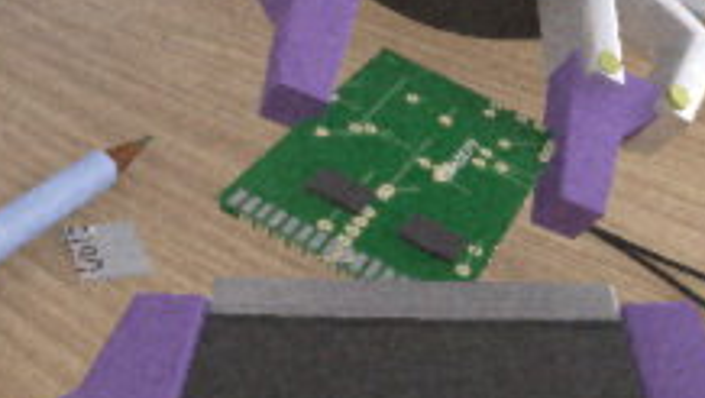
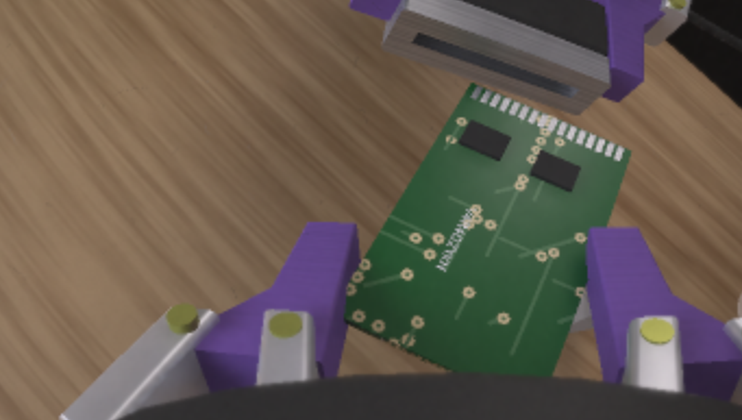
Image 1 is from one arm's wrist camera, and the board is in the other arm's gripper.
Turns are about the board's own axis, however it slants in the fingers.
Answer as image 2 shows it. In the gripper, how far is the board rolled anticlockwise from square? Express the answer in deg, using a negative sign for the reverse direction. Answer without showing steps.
-9
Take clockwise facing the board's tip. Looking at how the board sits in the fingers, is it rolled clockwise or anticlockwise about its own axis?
Anticlockwise
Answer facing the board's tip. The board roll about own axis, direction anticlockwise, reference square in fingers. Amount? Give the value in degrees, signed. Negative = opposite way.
9
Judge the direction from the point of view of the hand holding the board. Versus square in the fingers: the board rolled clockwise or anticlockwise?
Clockwise
